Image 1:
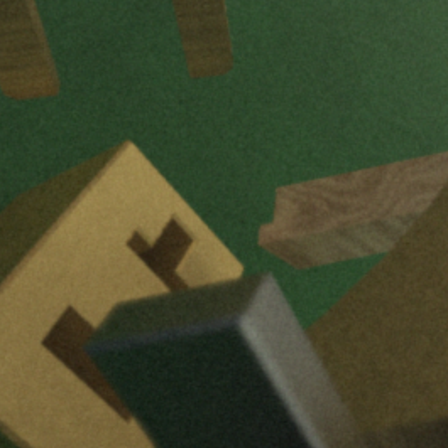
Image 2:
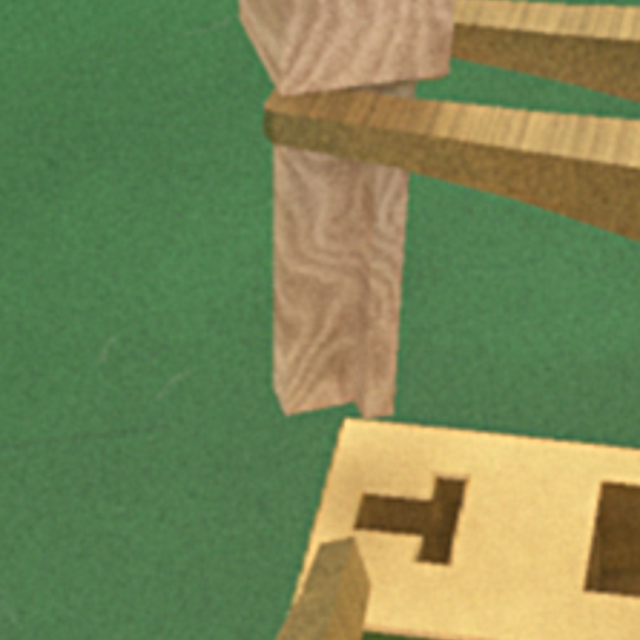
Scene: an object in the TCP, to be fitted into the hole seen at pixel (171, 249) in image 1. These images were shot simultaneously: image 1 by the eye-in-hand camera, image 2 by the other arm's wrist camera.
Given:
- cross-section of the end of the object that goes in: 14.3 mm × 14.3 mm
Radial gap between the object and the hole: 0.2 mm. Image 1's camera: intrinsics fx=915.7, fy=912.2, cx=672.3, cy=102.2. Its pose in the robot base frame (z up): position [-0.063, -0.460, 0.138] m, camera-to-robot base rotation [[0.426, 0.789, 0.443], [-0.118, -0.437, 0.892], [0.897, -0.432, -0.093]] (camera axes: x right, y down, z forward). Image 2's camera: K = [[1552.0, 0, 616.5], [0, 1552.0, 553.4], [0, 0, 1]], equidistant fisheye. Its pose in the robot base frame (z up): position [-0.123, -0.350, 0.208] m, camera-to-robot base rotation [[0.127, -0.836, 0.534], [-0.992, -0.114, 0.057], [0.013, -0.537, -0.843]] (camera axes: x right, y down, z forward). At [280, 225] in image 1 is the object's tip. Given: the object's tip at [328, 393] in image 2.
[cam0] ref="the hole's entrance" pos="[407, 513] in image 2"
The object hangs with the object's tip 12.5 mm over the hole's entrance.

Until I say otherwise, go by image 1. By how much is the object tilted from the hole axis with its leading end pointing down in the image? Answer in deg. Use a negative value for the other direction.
-13
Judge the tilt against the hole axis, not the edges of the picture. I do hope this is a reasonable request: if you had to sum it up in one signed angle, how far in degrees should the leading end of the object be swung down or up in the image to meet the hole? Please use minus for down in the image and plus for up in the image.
-13°
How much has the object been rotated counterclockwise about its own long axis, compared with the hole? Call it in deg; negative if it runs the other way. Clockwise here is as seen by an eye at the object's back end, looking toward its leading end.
+31
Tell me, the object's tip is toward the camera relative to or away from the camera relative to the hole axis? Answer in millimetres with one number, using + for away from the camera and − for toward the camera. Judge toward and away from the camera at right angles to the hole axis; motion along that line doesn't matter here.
+15
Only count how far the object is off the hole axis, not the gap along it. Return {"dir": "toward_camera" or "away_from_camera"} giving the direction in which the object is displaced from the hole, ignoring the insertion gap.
{"dir": "away_from_camera"}
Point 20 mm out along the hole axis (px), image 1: [263, 204]
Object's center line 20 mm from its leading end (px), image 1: [373, 206]
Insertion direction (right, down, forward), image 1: [-0.90, 0.43, 0.09]
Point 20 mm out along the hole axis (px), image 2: [392, 428]
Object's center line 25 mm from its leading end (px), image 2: [332, 249]
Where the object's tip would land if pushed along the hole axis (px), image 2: [340, 446]
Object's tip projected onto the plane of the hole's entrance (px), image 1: [228, 250]
